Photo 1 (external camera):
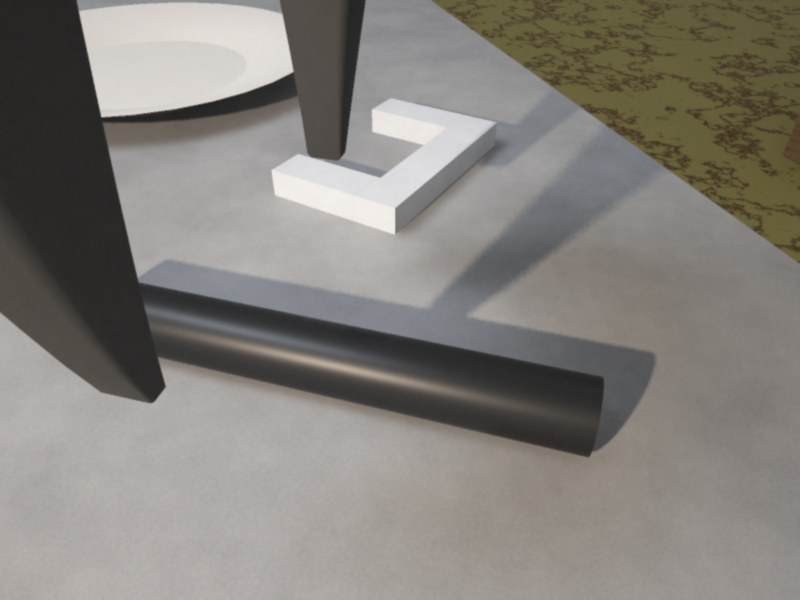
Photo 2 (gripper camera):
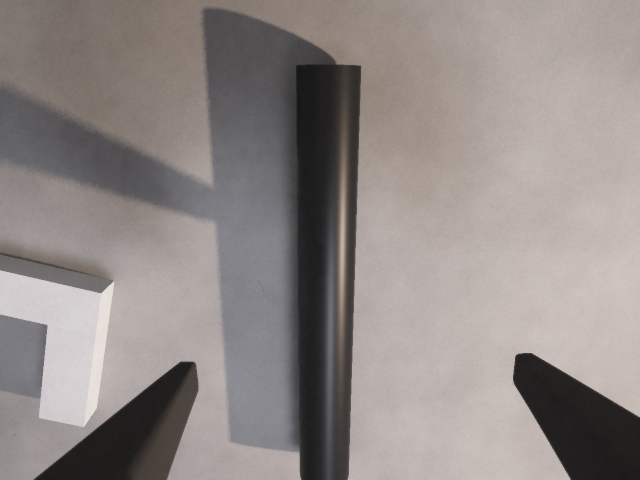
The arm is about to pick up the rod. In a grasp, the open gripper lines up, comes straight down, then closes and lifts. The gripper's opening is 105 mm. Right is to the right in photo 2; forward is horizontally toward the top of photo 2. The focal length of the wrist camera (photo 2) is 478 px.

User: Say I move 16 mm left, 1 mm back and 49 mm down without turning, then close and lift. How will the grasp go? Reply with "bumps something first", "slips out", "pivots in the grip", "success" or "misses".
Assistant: success

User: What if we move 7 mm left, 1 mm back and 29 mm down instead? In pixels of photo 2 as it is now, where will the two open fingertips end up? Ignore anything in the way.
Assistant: (198, 335) and (467, 328)

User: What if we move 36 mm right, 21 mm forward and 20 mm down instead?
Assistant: (305, 293) and (599, 286)

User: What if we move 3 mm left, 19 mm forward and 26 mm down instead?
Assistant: (202, 289) and (485, 282)

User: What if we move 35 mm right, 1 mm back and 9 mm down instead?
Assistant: (302, 363) and (602, 356)

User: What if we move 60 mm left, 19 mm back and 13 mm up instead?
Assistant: (5, 449) and (334, 441)

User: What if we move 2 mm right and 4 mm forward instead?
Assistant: (203, 364) and (522, 356)
